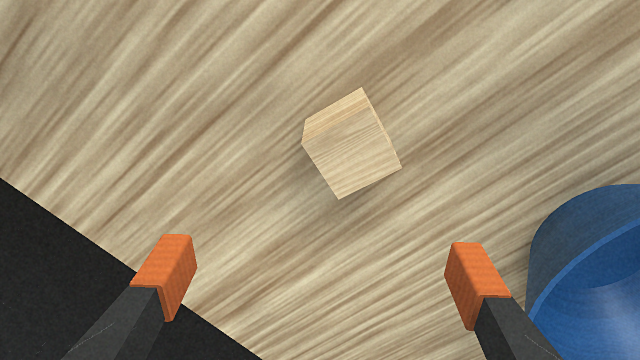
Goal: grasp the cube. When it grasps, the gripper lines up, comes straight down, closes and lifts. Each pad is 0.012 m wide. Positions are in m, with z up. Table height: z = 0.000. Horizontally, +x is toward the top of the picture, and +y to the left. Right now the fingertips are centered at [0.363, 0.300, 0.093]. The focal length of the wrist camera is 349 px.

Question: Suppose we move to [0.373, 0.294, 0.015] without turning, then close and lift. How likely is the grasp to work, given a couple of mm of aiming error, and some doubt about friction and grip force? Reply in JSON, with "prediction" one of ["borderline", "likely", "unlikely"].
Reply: {"prediction": "likely"}

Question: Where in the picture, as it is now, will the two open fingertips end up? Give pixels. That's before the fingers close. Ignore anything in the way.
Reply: [254, 134] and [413, 138]

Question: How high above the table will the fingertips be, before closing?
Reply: 0.015 m

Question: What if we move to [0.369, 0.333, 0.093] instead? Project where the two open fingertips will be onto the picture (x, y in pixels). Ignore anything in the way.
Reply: [87, 236] and [343, 243]

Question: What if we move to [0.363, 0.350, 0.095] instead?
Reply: [38, 252] and [289, 259]

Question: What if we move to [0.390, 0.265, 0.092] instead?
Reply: [301, 176] and [584, 184]

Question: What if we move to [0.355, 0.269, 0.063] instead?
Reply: [299, 220] and [498, 226]

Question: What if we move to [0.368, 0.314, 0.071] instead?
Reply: [173, 199] and [391, 205]

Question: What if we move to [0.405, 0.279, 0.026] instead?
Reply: [279, 73] and [466, 77]
